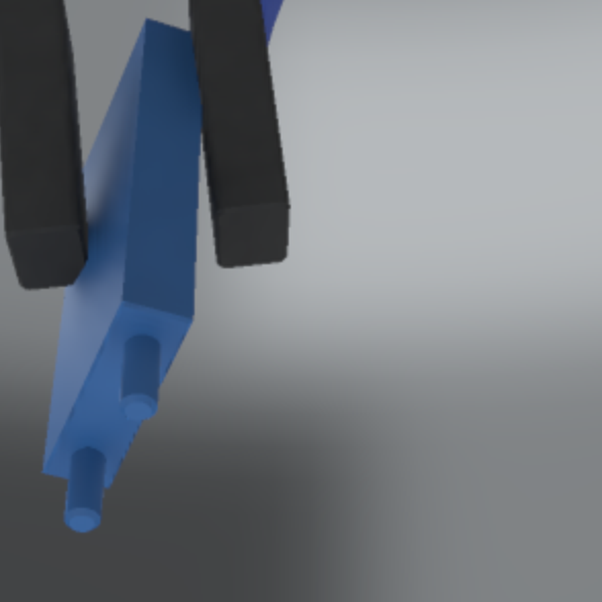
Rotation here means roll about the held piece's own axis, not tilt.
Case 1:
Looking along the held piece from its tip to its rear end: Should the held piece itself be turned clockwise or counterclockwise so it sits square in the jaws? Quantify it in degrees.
counterclockwise, 23°
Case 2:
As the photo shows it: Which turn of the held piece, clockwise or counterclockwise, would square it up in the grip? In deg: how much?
counterclockwise, 23°
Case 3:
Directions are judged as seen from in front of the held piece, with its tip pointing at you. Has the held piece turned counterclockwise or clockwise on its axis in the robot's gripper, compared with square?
clockwise
